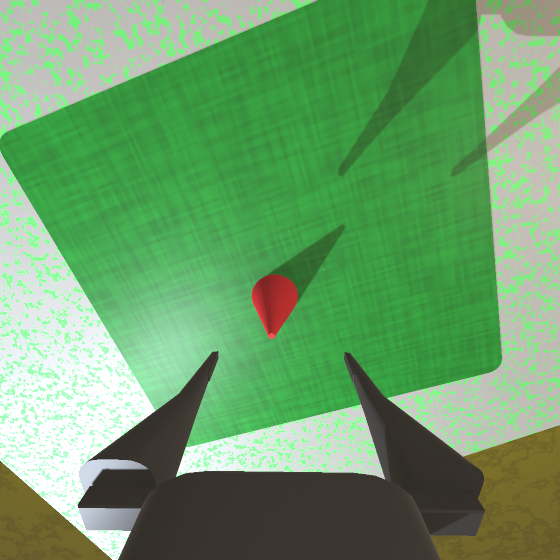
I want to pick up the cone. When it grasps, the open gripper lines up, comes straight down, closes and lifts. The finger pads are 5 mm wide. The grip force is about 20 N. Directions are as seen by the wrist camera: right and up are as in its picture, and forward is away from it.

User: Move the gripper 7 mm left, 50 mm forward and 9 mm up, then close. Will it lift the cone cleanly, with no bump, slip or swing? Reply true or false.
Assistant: true

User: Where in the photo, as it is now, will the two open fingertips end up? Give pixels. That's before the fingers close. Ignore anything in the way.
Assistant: (225, 325) and (320, 326)

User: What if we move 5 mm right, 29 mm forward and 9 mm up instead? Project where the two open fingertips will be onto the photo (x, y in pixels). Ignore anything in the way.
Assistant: (235, 330) and (341, 331)

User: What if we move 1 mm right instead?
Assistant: (219, 354) and (345, 355)
